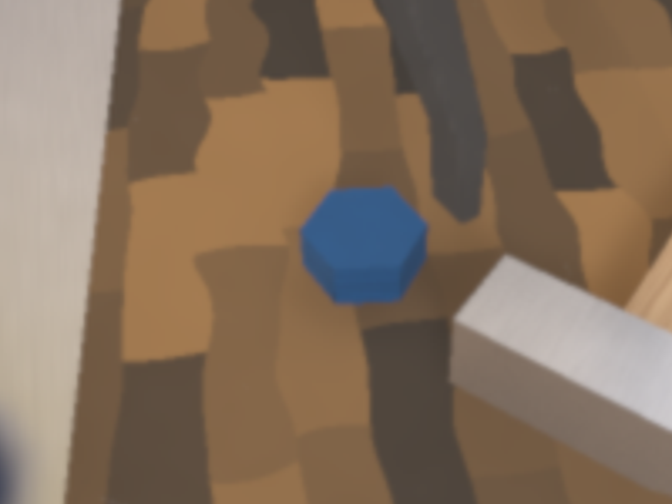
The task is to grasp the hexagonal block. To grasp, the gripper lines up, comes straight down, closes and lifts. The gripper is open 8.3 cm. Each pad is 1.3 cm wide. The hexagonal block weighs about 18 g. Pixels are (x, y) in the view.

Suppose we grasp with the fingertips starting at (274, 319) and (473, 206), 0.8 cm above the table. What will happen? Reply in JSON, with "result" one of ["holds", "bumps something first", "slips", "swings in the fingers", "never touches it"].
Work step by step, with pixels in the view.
Way in: clear.
The fingers overlap it by 0.9 cm from their tips.
Width at the pads: 3.6 cm
Once gripped, the pads press on it head-on.
Weight: about 18 g
Center of mass: (364, 244), 0.9 cm horizontally from the middle of where it's gripped
The pads can hold that.
Answer: {"result": "holds"}
